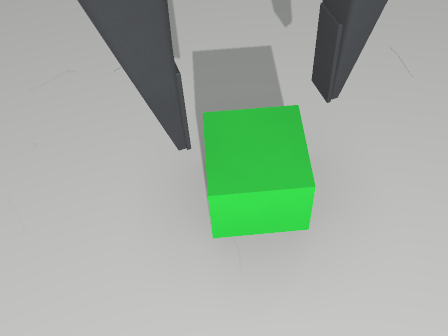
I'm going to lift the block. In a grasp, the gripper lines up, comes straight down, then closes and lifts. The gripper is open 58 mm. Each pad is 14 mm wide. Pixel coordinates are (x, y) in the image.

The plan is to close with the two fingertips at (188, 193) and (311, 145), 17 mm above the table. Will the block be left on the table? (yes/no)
no
